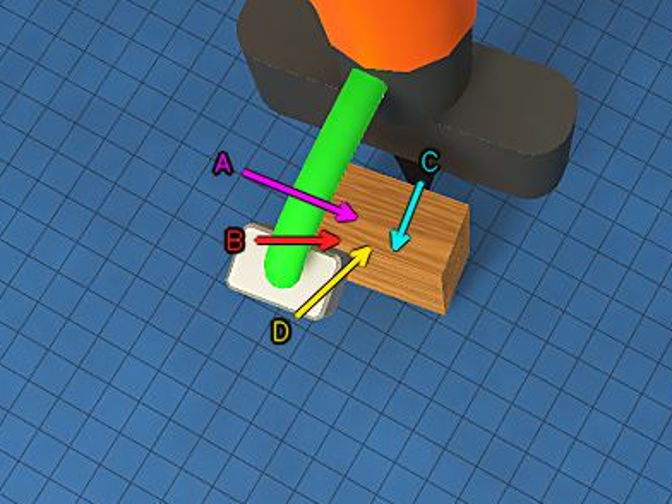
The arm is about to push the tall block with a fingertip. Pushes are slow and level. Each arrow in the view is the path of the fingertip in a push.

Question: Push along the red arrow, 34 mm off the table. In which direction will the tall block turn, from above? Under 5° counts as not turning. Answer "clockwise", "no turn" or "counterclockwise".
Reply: no turn
